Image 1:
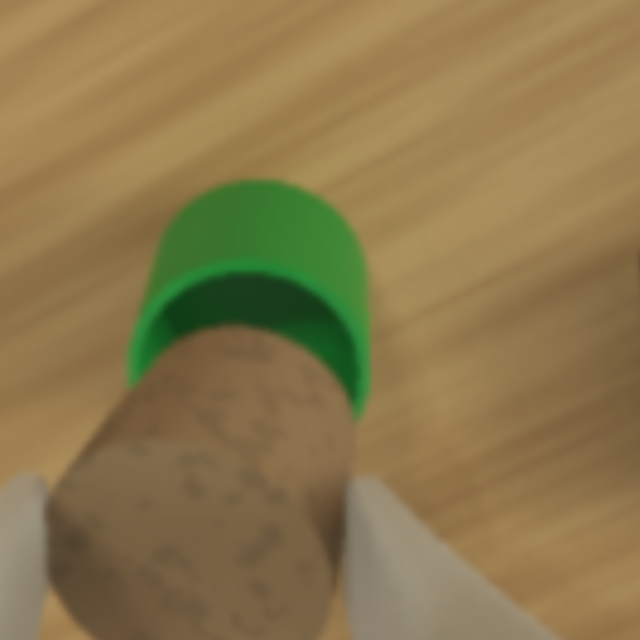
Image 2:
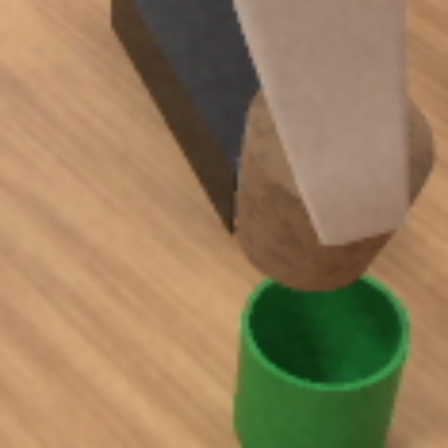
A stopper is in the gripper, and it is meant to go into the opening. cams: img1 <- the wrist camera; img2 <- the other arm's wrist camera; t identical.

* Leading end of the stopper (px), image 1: (247, 424)
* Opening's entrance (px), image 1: (248, 373)
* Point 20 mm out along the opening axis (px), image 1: (237, 462)
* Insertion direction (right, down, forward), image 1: [0.06, -0.40, 0.92]
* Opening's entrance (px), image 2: (325, 324)
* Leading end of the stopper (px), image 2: (305, 230)
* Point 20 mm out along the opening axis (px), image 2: (339, 239)
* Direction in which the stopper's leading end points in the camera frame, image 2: [-0.15, 0.51, 0.84]
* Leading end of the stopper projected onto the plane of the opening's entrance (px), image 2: (293, 322)
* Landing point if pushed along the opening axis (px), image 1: (258, 332)
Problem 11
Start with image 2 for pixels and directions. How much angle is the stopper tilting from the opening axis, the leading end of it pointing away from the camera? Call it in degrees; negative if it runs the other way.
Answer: 9
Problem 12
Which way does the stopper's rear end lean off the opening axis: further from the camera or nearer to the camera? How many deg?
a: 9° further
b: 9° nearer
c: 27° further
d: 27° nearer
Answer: b
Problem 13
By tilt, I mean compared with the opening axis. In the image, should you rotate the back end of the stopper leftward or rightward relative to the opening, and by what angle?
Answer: Leftward, 8°
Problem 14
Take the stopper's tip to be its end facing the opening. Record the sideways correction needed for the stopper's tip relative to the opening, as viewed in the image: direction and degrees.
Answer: Right, 8°
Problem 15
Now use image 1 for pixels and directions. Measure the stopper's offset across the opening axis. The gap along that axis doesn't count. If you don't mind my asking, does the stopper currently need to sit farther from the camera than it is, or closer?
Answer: farther
